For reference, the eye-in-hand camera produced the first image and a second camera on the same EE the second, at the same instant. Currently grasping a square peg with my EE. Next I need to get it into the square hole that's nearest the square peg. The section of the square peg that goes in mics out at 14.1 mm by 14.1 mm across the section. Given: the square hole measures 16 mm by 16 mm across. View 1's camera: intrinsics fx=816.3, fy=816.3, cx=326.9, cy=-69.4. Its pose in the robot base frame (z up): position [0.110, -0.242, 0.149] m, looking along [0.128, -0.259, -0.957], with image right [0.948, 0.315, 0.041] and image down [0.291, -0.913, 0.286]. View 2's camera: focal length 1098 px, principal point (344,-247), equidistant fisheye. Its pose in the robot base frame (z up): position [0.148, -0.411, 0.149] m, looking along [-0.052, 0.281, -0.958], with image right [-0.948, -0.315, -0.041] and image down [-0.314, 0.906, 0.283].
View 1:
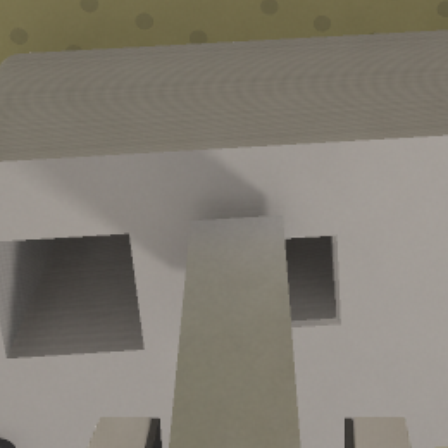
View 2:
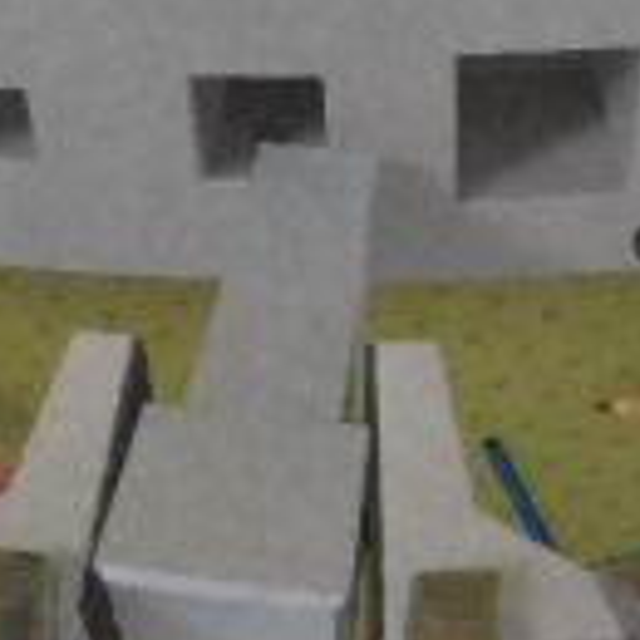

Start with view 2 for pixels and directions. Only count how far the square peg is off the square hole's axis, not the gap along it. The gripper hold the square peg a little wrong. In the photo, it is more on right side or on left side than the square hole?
Right side

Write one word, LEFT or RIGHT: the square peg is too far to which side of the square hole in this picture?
RIGHT

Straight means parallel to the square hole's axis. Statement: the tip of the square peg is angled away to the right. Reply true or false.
true

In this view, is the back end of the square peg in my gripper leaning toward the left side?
Yes

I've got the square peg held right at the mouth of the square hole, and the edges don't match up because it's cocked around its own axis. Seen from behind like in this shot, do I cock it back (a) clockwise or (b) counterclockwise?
b

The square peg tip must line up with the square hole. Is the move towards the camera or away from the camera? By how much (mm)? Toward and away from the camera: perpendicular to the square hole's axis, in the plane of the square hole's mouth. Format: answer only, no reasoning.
Towards, 6.2 mm

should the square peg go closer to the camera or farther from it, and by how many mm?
closer to the camera, 6.2 mm

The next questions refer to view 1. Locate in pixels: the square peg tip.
(238,256)

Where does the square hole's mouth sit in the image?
(285,283)

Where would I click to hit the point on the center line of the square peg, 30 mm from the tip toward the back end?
(237,422)

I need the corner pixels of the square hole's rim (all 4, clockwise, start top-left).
(231,244), (332,238), (336,321), (238,327)

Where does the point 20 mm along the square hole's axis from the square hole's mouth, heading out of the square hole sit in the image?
(283,385)

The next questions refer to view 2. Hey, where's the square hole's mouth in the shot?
(260,133)

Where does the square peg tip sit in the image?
(318,191)

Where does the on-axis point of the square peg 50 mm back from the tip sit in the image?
(252,522)

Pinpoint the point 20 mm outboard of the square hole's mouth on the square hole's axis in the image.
(241,240)

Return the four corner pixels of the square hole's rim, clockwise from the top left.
(189,79), (322,79), (329,184), (203,182)

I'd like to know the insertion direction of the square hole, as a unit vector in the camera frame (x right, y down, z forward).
[0.04, -0.28, 0.96]

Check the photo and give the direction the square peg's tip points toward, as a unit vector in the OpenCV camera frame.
[0.10, -0.28, 0.96]

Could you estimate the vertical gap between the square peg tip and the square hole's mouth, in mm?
2.2 mm

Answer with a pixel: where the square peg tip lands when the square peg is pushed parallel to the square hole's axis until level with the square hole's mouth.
(319,180)

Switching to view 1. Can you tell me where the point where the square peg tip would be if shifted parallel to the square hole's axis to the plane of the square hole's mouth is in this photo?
(239,247)
